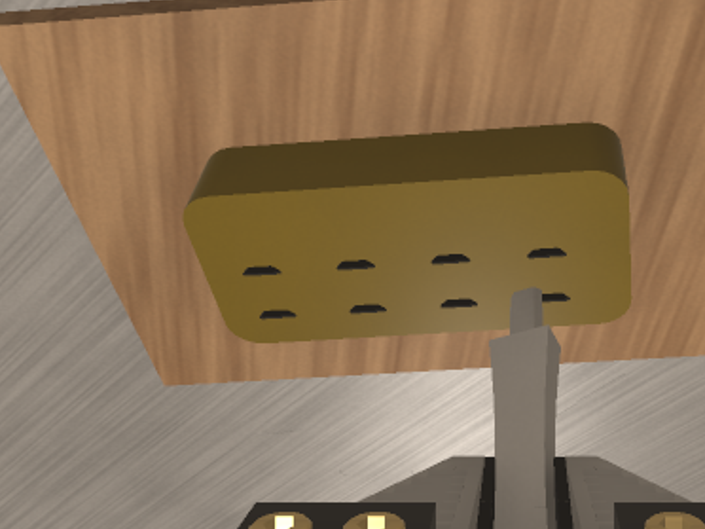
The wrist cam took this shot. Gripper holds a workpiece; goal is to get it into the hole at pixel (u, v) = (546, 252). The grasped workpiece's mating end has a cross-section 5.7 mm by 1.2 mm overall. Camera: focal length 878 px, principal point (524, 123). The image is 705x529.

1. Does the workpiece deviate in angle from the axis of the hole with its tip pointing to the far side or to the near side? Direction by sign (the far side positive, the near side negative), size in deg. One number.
0
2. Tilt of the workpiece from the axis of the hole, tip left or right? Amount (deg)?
0°
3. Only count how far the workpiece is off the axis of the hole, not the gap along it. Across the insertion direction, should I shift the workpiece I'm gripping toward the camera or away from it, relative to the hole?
I should shift it toward the camera.
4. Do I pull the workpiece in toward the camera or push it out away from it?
Pull it in toward the camera, 6.5 mm.
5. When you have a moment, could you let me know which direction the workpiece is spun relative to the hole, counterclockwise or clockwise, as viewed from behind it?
Counterclockwise
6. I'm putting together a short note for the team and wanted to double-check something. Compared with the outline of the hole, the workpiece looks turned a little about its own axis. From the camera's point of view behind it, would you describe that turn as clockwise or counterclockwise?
Counterclockwise
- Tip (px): (525, 291)
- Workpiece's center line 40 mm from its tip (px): (525, 520)
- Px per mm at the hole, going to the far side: 4.4
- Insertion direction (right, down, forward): [0.00, -0.58, 0.81]
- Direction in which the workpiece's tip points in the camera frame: [0.00, -0.58, 0.81]
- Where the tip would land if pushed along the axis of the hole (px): (525, 281)
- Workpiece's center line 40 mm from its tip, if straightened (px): (525, 520)
